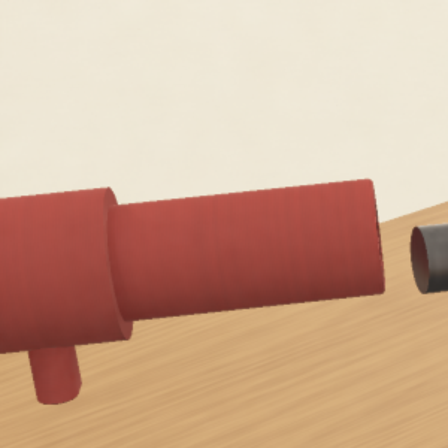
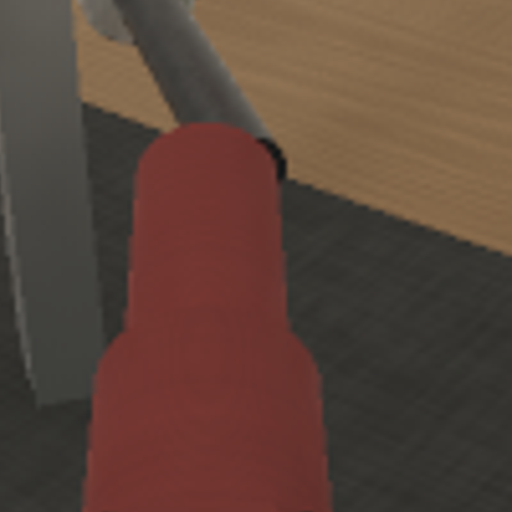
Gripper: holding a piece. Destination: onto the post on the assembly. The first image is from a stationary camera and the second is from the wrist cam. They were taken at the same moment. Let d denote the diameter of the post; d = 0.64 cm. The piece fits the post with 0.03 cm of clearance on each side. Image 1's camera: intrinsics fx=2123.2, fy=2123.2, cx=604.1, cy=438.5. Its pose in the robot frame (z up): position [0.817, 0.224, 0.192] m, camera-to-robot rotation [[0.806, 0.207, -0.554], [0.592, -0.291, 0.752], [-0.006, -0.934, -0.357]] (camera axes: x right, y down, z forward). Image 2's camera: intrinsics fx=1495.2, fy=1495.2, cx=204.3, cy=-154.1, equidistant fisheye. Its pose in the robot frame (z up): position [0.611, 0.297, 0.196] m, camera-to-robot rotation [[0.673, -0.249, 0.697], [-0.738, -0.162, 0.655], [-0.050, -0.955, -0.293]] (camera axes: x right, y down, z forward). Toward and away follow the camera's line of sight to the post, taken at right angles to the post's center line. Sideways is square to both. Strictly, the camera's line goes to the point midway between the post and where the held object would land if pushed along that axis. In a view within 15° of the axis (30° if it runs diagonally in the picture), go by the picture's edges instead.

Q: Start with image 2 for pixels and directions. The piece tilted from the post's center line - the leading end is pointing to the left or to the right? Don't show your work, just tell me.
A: Right
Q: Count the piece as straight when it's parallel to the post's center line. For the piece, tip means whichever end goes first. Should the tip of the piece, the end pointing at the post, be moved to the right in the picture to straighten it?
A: No
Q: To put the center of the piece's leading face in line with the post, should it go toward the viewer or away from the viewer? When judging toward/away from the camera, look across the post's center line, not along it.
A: Away
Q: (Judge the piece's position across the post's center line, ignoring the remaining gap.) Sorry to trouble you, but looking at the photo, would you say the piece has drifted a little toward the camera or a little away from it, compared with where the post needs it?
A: toward
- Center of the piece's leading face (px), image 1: (379, 236)
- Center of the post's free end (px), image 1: (419, 260)
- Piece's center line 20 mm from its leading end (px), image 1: (166, 258)
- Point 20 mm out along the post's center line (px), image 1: (206, 283)
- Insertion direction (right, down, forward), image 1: [0.94, -0.13, 0.33]
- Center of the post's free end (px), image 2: (248, 172)
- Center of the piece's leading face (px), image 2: (206, 180)
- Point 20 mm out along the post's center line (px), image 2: (329, 305)
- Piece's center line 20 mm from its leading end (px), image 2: (206, 346)
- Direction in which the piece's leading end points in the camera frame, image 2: [0.00, -0.36, 0.93]
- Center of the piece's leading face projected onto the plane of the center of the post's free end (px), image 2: (198, 164)
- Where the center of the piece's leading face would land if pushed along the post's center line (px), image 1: (406, 233)
